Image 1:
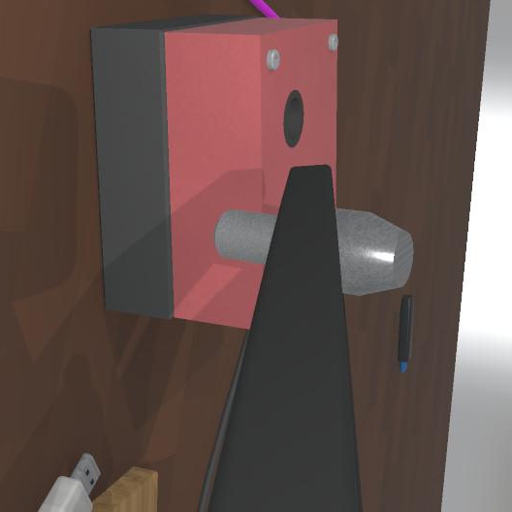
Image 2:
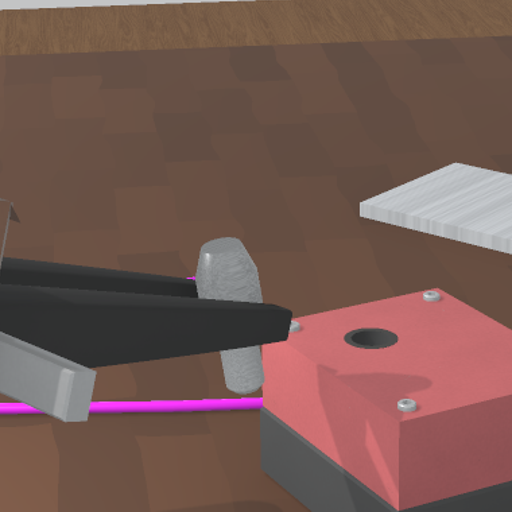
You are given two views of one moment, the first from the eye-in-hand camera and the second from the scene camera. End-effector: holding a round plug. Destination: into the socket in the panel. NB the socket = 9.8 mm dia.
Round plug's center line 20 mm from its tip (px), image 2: (232, 308)
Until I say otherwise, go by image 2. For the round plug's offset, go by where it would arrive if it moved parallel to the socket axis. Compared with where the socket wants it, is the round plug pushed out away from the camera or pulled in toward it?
Pulled in
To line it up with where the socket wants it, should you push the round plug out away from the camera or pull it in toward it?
Push out
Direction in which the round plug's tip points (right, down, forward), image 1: [-0.88, -0.07, 0.47]
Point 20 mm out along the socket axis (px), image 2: (371, 261)
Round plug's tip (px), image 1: (222, 232)
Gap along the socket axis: 1.5 mm
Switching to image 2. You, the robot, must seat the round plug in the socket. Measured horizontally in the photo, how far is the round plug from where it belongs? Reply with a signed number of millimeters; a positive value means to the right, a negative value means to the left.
-29.6 mm
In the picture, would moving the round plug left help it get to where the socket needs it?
No
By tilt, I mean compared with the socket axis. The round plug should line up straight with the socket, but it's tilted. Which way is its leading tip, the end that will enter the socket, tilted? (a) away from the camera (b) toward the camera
a
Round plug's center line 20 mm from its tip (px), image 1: (319, 246)
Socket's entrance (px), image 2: (371, 338)
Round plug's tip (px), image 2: (246, 387)
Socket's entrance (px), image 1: (293, 118)
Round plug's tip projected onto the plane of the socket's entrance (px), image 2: (246, 393)
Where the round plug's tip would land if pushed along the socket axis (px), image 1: (215, 231)
